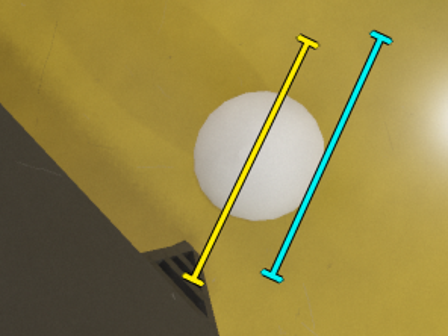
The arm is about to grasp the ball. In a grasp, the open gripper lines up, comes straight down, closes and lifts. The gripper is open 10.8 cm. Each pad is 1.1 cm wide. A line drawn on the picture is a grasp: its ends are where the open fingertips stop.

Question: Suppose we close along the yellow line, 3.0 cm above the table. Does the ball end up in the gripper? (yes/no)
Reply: yes
